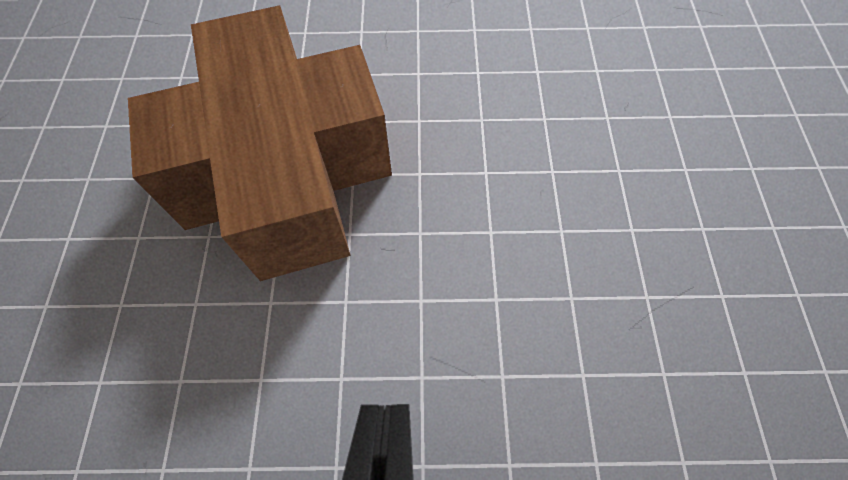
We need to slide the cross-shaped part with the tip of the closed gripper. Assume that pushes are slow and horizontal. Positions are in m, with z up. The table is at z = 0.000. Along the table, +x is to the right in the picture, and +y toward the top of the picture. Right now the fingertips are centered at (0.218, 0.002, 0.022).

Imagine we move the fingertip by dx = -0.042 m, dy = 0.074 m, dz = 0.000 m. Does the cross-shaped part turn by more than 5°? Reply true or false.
true

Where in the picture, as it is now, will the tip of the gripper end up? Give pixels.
(257, 169)

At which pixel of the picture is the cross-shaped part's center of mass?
(270, 139)

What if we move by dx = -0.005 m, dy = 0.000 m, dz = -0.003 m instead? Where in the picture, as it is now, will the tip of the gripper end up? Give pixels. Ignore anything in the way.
(366, 429)

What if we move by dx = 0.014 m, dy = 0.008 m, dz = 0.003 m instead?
(446, 391)
